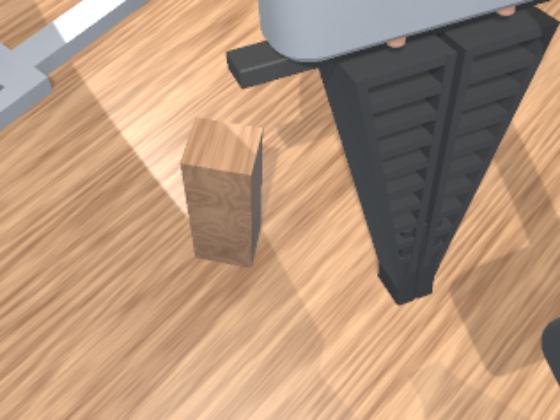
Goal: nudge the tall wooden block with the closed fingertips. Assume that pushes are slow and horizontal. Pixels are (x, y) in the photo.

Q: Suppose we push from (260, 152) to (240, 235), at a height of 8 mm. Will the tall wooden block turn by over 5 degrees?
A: Yes
